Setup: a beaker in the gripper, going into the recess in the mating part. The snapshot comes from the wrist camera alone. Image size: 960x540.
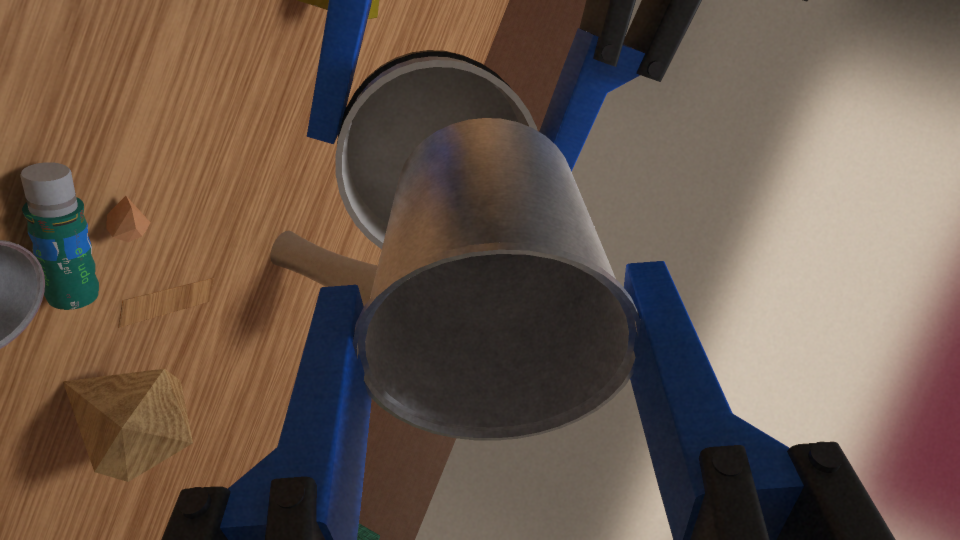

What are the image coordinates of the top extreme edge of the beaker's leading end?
(487, 118)
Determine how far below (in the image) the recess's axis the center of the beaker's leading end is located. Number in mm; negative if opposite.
+4
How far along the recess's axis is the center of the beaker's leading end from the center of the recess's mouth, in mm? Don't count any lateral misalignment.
Can't tell exactly from nearly end-on: about 9 to 30 mm. A look from the side would settle it.
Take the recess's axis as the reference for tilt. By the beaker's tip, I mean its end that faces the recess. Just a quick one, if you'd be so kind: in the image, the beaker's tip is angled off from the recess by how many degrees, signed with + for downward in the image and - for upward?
-22°
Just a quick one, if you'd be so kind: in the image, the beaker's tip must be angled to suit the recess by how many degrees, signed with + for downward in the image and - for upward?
+22°
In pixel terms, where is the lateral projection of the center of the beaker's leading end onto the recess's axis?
(445, 183)
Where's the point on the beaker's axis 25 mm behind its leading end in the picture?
(490, 257)
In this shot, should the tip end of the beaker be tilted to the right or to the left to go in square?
It should be tilted to the left.
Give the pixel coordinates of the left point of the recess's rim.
(342, 171)
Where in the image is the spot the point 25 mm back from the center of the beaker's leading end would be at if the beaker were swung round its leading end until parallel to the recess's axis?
(498, 222)
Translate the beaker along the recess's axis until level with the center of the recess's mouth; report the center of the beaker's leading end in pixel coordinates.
(477, 180)
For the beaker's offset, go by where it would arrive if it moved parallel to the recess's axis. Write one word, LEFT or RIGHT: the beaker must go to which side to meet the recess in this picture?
LEFT
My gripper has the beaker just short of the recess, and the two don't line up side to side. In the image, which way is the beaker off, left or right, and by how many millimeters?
Right, 11 mm
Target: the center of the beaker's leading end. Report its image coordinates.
(485, 196)
